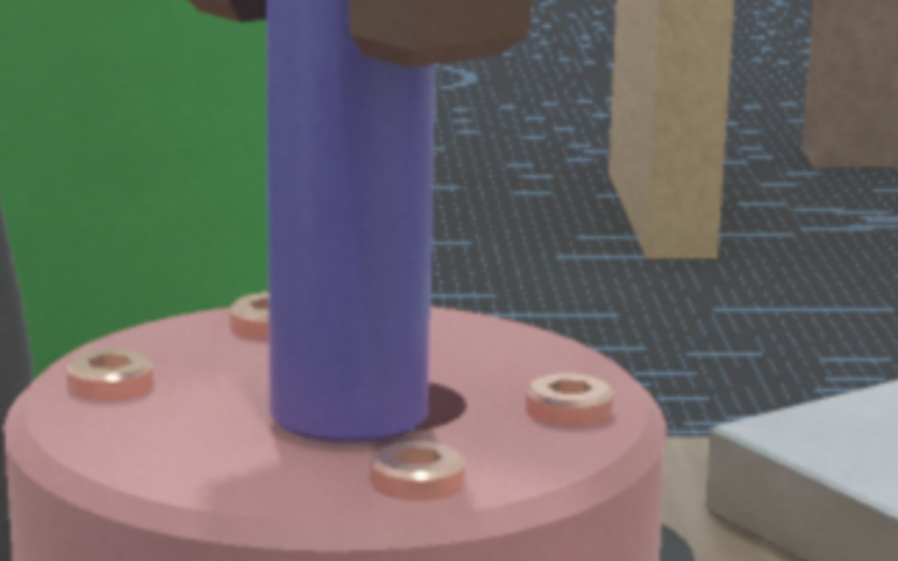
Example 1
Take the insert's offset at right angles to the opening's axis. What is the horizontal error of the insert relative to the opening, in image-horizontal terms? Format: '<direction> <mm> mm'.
left 3.0 mm

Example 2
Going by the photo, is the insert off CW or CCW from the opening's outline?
It's off 12° CW.

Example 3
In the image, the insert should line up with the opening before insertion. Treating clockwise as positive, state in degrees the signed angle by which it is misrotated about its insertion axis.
+12°

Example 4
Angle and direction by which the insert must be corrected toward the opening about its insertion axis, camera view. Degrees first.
12° counterclockwise

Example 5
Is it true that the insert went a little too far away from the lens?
No

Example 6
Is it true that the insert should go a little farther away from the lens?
Yes
